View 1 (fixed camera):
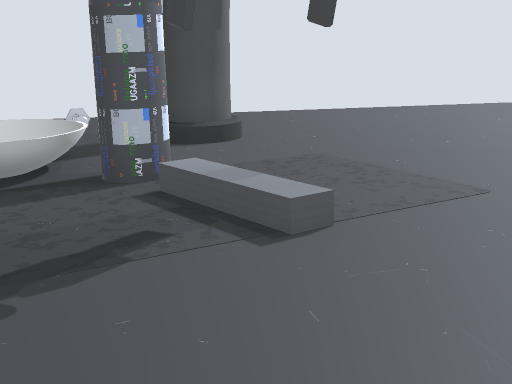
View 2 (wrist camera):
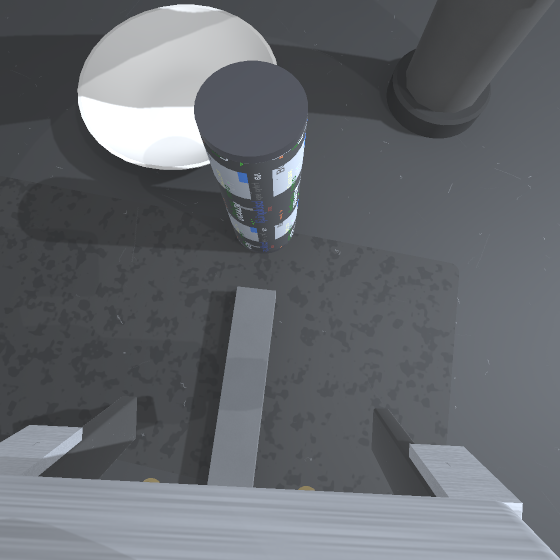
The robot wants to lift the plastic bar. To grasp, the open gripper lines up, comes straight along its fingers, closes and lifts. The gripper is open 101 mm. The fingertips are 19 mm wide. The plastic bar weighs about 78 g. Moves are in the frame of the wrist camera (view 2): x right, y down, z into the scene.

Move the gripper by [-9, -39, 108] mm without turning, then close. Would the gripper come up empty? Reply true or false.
false

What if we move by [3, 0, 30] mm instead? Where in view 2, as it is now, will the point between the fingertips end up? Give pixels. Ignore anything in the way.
[264, 396]

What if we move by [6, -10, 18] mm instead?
[269, 384]

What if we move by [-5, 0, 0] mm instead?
[242, 422]

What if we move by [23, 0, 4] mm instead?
[306, 418]

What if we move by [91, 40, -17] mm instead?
[489, 547]

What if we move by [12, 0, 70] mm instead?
[280, 373]

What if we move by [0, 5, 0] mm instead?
[254, 434]

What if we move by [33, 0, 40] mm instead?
[319, 389]
